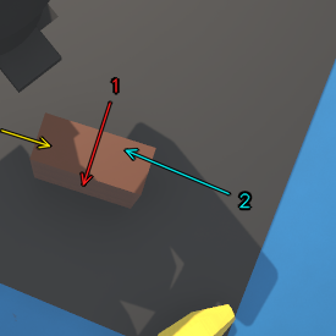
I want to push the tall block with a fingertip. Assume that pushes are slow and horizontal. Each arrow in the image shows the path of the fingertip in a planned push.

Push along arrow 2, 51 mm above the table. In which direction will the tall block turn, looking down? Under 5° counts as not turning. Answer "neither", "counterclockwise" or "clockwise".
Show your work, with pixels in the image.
The push goes from (229, 193) to (126, 150).
In the image, it goes mostly left.
The center of mass is at (90, 163). Projected to the push's height, it's at (91, 159).
The push's line passes above the center of mass.
Pushing left, above the center of mass, turns it counterclockwise.
Answer: counterclockwise
